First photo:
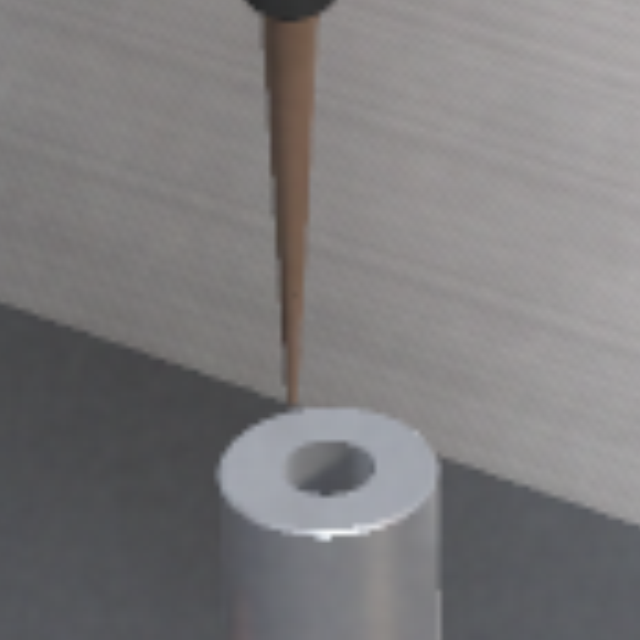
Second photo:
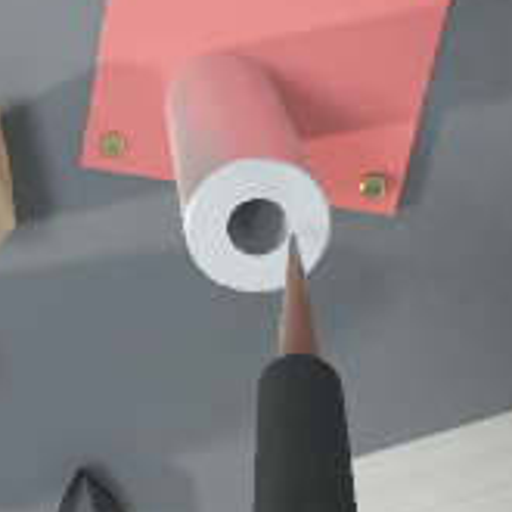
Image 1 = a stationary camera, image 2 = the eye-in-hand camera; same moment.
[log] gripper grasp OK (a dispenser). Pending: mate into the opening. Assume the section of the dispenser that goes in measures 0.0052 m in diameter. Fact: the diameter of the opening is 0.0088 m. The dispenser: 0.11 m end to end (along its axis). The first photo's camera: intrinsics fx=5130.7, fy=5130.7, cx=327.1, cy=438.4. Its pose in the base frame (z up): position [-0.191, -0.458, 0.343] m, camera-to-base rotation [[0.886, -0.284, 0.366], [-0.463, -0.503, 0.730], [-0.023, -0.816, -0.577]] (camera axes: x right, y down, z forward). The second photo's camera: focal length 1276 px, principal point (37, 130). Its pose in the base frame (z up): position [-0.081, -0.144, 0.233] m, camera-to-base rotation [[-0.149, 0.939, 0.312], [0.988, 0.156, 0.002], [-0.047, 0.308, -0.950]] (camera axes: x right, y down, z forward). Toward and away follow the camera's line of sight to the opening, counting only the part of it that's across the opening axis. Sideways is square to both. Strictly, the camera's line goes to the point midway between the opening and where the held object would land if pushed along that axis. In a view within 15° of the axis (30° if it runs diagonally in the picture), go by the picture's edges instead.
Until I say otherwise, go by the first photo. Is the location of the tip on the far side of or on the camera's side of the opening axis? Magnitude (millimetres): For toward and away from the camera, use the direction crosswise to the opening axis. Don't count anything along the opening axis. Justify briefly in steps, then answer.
The first photo: tip at (292, 401), opening at (328, 467)
The second photo: tip at (293, 236), opening at (258, 227)
Let g be the gap along the axis, d the offset away from the first photo's camera, and s the offset to the right in the first photo
s ≈ -3.2 mm
In the first photo it looks 6.3 mm out along the axis: 0.81 g + 0.58 d = 6.3
In the second photo it looks 4.2 mm across the axis (right is positive): 0.59 d - 0.81 s = 4.2
Solving: g = 5.8 mm, d = 2.7 mm
Answer: 2.7 mm to the far side
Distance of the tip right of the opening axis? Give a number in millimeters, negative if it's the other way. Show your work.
Tip at (292, 401), opening at (328, 467)
Gap along the axis ≈ 5.7 mm
Pushed straight in, it lands at (293, 451)
Its miss has a component of 33.8 px left
Scale that way ≈ 10.69 px/mm
Offset = 33.8 / 10.69 = 3.2 mm
Answer: -3.2
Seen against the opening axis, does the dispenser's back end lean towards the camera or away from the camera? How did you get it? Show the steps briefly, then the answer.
Tip at (292, 401)
30 mm back along its center line: (290, 156)
If it were straight, that would be at (283, 127)
The difference has a component of 26.1 px towards the camera
At about 5.92 px/mm, that's 26.1 / 5.92 = 4.4 mm
Its back end leans asin(4.4 / 30) = 8° that way, so its tip points away from the camera
Answer: towards
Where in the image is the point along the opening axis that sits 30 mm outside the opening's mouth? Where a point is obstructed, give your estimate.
(320, 196)
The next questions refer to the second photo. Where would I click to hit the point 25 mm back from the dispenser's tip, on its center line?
(296, 304)
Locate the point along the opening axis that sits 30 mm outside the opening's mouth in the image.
(287, 322)
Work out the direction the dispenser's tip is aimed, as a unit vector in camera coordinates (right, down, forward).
[0.18, -0.24, 0.95]
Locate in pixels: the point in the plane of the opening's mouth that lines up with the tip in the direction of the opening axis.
(287, 221)
